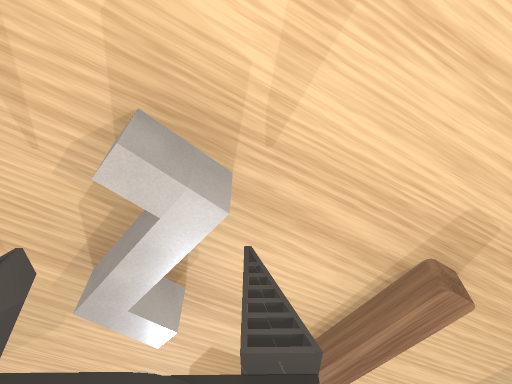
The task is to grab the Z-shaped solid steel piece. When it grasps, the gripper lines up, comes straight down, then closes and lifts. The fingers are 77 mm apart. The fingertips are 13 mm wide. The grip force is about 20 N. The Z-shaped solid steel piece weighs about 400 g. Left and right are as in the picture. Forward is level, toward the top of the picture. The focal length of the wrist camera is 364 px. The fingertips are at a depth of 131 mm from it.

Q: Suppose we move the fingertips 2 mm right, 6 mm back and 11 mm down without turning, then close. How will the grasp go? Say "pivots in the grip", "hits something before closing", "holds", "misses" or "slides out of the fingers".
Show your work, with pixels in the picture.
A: Open fingertips: [54, 249] and [249, 248]
Their height above the table: 12 mm
Way in: clear.
The fingers overlap it by 12 mm from their tips.
Width at the pads: 35 mm
Once gripped, the pads press on it head-on.
Weight: about 400 g
Center of mass: [149, 246], 1 mm horizontally from the middle of where it's gripped
The pads can hold that.
Answer: holds

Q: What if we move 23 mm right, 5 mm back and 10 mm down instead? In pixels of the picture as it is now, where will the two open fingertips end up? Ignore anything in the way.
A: [107, 249] and [305, 248]

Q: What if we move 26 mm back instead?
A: [53, 305] and [245, 303]

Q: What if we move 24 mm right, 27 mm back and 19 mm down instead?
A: [128, 272] and [301, 270]

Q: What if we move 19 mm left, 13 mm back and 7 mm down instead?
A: [1, 269] and [196, 268]

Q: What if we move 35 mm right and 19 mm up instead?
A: [110, 306] and [354, 304]

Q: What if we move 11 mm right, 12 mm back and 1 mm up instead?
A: [68, 284] and [273, 283]
